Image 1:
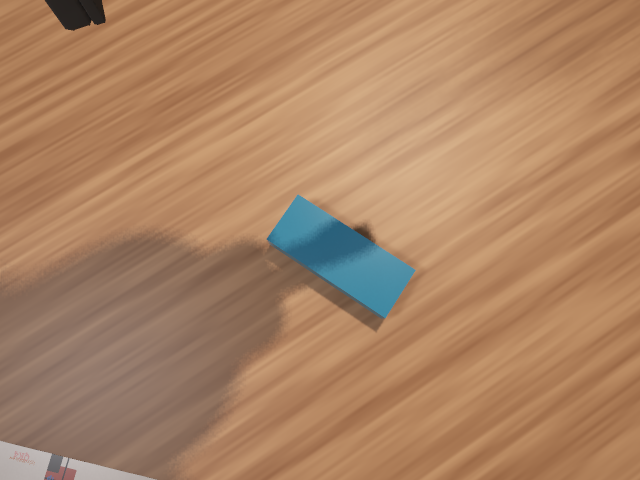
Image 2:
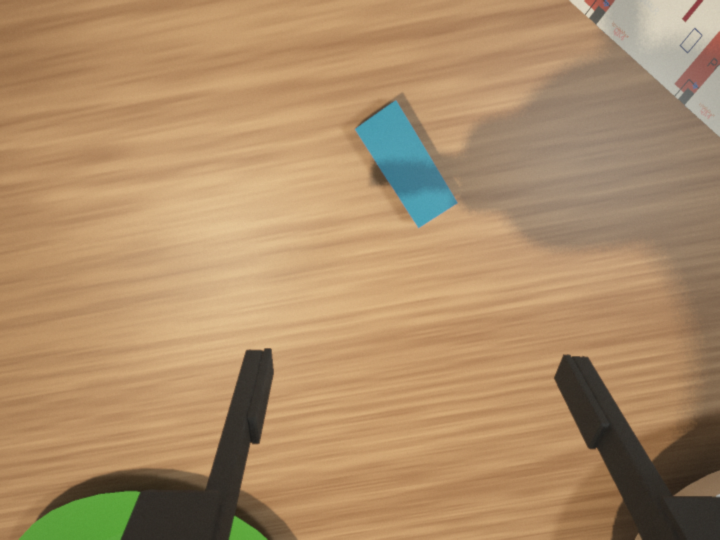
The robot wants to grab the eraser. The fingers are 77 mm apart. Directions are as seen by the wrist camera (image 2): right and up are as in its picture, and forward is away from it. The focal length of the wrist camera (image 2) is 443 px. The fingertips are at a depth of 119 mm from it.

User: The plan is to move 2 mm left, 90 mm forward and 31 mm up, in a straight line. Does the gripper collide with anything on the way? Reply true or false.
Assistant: false

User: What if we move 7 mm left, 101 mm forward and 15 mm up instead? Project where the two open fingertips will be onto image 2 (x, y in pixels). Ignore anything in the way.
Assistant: (298, 287) and (453, 291)

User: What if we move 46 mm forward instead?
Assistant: (297, 334) and (502, 339)

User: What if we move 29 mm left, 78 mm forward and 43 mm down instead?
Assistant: (242, 421) and (415, 424)

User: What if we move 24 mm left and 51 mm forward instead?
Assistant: (236, 332) and (436, 337)

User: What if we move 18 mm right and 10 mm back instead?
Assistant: (338, 368) and (646, 374)

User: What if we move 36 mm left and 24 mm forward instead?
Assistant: (176, 344) and (414, 349)

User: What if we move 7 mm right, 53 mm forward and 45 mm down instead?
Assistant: (317, 449) and (515, 452)
